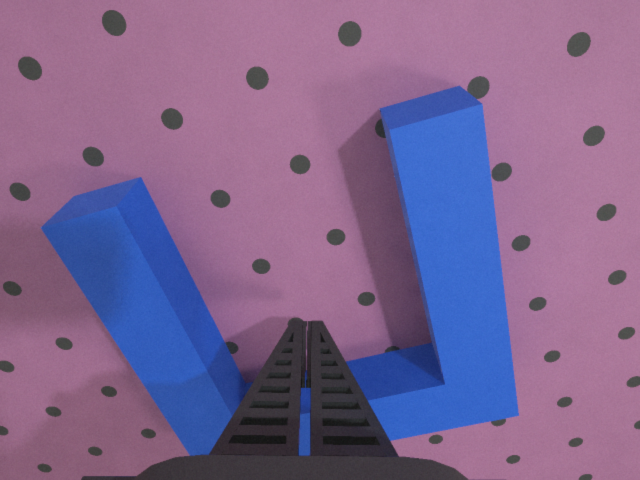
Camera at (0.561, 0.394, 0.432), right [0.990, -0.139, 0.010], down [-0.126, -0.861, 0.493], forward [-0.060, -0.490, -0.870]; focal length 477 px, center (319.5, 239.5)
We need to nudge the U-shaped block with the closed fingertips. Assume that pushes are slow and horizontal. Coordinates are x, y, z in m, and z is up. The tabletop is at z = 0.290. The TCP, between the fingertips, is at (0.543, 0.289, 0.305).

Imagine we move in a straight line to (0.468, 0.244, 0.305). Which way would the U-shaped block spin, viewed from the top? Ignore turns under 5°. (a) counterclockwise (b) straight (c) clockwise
a
